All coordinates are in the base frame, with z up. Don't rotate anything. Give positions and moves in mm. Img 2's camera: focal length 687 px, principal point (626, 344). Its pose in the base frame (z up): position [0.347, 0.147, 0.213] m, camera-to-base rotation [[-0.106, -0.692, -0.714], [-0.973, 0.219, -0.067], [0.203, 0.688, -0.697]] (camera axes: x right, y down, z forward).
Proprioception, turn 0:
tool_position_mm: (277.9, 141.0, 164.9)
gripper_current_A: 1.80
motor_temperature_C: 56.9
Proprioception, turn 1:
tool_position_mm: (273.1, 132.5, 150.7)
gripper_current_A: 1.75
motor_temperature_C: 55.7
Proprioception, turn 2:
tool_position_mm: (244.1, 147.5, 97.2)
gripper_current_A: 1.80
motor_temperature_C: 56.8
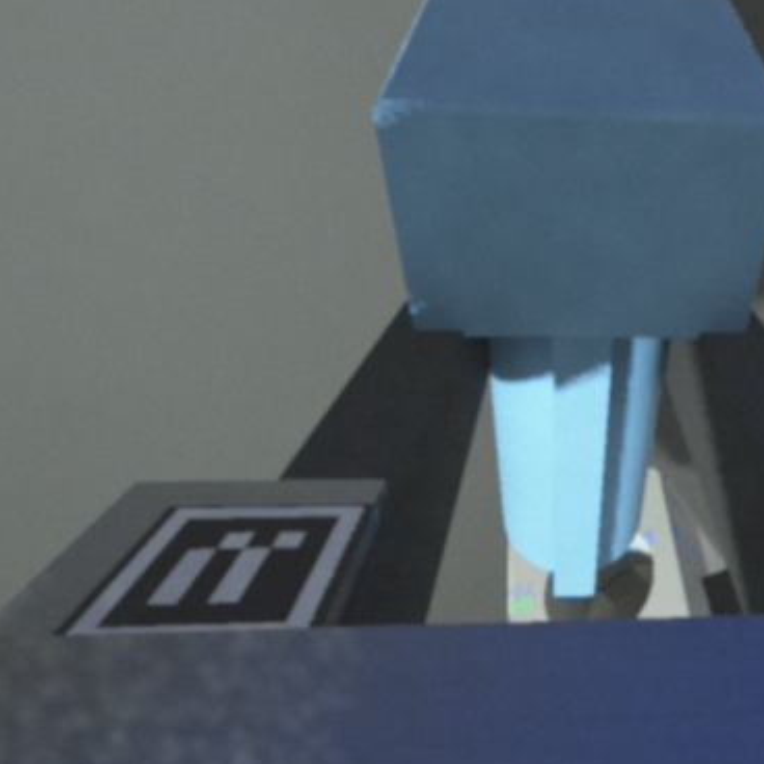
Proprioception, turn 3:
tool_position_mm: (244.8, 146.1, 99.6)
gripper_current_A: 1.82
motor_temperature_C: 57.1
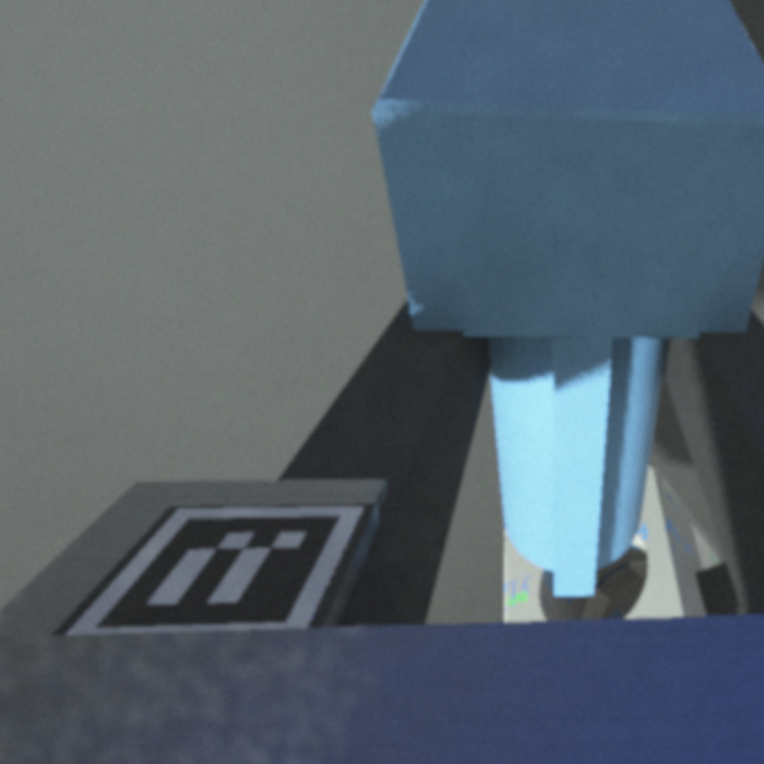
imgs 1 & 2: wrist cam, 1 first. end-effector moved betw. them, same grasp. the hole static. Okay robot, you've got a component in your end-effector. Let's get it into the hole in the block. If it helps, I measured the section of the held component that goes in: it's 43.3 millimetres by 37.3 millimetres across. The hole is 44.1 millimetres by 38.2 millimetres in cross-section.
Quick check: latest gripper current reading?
1.82 A

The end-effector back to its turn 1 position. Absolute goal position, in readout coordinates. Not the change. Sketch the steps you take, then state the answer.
Now at (244.8, 146.1, 99.6)
Move by (28.3, -13.6, 51.1)
x: 244.8 + 28.3 = 273.1
y: 146.1 - 13.6 = 132.5
z: 99.6 + 51.1 = 150.7
=> (273.1, 132.5, 150.7)

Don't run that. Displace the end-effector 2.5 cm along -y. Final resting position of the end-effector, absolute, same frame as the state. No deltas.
(244.8, 121.1, 99.6)
